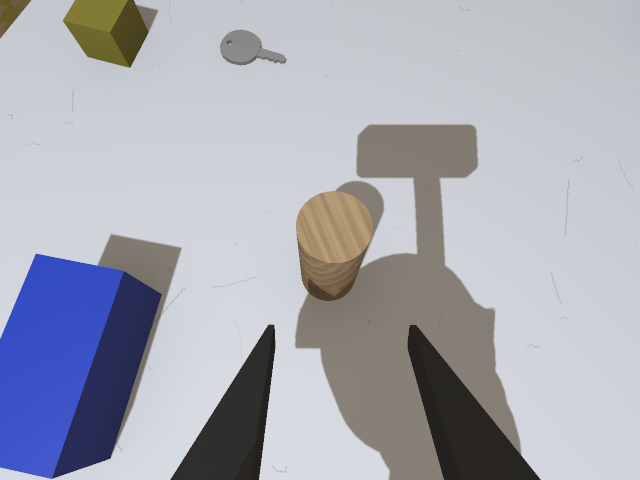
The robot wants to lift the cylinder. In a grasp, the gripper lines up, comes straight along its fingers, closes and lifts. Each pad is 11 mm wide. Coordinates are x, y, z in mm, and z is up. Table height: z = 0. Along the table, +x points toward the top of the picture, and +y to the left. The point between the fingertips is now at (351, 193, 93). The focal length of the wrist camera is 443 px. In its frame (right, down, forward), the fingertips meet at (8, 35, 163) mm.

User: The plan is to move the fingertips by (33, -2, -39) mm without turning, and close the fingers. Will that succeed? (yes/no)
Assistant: no
